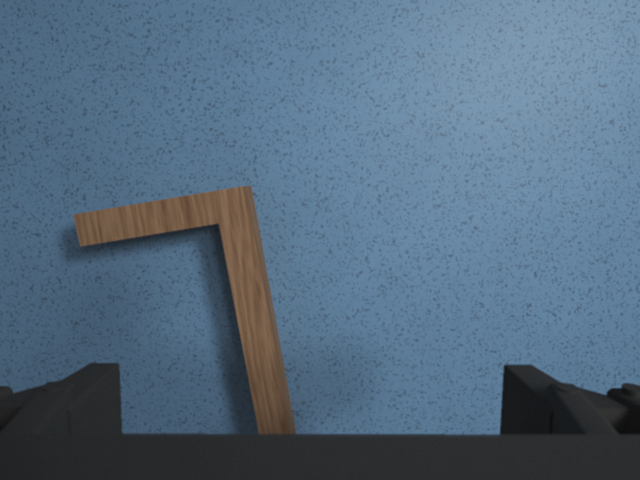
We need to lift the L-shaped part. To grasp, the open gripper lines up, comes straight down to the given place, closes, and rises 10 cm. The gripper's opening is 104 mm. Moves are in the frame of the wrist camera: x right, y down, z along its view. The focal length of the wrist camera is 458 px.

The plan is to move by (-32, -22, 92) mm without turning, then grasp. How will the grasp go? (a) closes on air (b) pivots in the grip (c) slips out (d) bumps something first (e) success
e

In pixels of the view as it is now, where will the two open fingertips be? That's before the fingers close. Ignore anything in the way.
(137, 287) and (357, 289)

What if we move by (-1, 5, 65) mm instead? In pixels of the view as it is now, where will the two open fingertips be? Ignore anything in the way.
(186, 358) and (436, 359)

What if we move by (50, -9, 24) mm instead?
(308, 349) and (625, 350)
